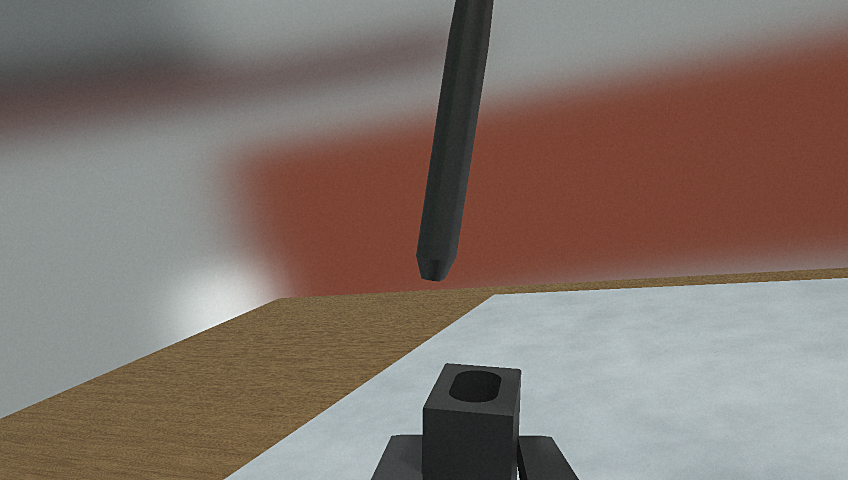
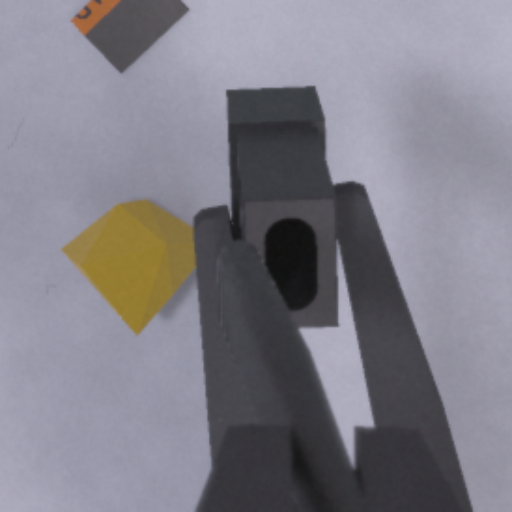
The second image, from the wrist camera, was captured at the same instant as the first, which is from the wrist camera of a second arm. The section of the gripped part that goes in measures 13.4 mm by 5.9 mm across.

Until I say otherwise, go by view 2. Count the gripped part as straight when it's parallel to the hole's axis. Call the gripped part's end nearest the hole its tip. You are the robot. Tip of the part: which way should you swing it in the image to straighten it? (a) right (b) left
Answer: a
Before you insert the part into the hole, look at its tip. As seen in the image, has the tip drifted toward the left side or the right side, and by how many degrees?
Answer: The left side, 7 degrees
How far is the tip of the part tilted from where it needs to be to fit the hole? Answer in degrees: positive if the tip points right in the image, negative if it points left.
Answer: -7°
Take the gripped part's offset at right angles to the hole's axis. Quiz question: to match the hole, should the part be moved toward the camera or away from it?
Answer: Away from it
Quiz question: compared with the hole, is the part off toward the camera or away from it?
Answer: Toward it
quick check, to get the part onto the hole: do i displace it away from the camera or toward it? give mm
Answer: away from the camera, 6.2 mm
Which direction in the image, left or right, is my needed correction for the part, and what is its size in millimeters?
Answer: Right, 8.4 mm
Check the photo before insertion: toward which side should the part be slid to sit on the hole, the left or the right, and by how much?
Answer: The right, 8.4 mm
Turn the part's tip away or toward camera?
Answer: toward
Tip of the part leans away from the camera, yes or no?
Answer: Yes
